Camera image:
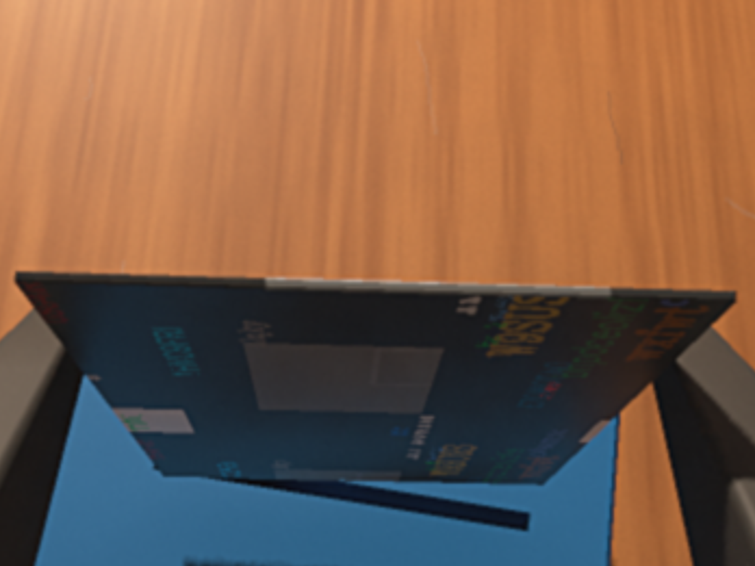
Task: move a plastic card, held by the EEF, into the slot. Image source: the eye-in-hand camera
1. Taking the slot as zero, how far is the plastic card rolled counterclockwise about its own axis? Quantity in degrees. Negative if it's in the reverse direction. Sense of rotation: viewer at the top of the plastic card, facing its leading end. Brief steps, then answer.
Across its leading end, its midline runs from (173, 474) to (533, 482)
Matched to the slot, that would run from (177, 448) to (532, 507)
So it's rolled about 8° counterclockwise
Answer: +8
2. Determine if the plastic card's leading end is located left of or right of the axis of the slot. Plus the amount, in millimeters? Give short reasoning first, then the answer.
Leading end at (354, 478), slot at (342, 491)
Gap along the axis ≈ 6.9 mm
Pushed straight in, it lands at (352, 492)
Its miss has a component of 10.0 px right
Scale that way ≈ 6.78 px/mm
Offset = 10.0 / 6.78 = 1.5 mm
Answer: Right, 1.5 mm
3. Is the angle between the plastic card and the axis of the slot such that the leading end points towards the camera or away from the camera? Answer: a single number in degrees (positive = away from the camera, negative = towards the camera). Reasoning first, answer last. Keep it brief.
If it were straight, the plastic card would be seen about 18° from end-on
It's seen about 10° from end-on
Its top leans 18 - 10 = 8° towards the camera, so its leading end points away from the camera
Answer: +8
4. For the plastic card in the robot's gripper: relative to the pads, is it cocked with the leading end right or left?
Left
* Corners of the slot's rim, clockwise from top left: (157, 450), (530, 512), (528, 531), (152, 469)
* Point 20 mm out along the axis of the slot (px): (348, 446)
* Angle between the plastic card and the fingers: 53°
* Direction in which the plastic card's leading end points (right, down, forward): [-0.04, 0.30, 0.95]
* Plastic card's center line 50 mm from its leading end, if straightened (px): (377, 333)
